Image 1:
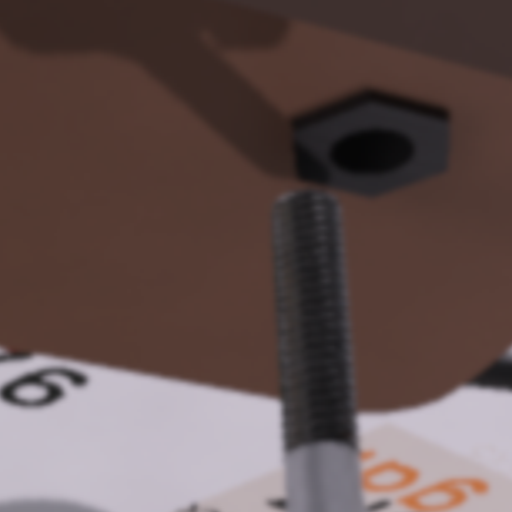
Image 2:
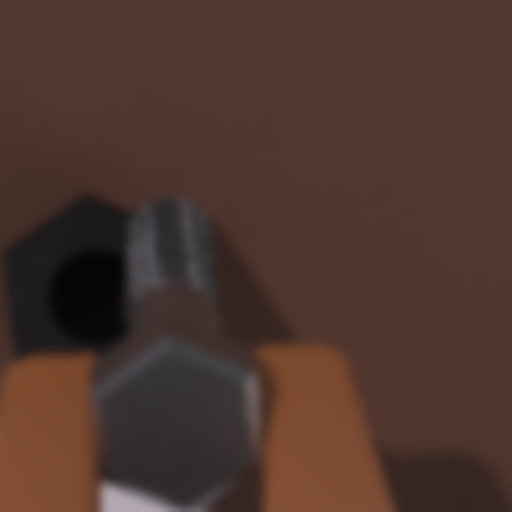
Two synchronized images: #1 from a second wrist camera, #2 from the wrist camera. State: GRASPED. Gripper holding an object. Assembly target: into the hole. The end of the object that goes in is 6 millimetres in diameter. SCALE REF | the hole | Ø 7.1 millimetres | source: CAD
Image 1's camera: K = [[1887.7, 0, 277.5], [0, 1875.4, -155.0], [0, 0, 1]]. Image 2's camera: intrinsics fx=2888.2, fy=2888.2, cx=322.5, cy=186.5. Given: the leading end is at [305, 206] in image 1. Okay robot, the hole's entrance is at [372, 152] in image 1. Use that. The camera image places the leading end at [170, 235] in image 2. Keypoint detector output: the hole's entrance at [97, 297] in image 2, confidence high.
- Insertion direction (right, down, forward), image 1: [-0.05, -0.75, 0.66]
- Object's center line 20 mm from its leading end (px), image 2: [173, 315]
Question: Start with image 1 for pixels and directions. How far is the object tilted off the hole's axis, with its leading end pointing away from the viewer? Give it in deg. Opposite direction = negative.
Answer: 1
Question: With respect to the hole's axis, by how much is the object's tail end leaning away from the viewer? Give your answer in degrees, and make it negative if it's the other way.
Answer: -1
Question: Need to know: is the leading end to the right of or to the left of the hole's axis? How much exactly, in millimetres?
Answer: 5.8 mm left
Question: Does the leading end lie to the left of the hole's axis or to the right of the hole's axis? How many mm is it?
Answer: 5.8 mm left
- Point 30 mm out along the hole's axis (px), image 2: [88, 425]
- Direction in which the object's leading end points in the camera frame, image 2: [-0.06, -0.24, 0.97]
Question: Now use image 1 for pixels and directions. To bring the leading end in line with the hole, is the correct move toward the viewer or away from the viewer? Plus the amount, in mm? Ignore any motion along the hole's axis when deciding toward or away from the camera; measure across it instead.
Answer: 4.3 mm toward
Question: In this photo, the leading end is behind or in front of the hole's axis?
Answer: Behind
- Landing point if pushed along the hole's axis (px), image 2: [170, 228]
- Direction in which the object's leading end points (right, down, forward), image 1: [-0.05, -0.74, 0.67]
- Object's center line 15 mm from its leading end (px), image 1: [316, 372]
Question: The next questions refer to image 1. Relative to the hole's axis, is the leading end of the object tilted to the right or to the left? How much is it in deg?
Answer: 0°
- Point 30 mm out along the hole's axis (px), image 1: [405, 508]
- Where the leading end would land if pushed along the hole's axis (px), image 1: [304, 184]
